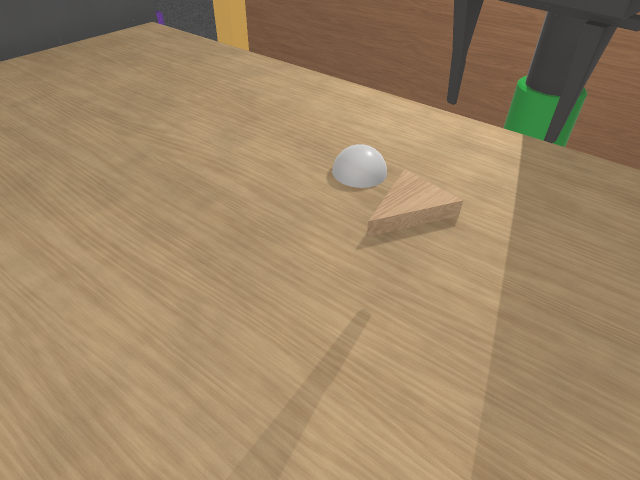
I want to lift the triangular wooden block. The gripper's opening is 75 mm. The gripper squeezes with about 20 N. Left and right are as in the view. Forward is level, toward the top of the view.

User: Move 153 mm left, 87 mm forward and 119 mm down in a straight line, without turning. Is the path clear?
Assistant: No
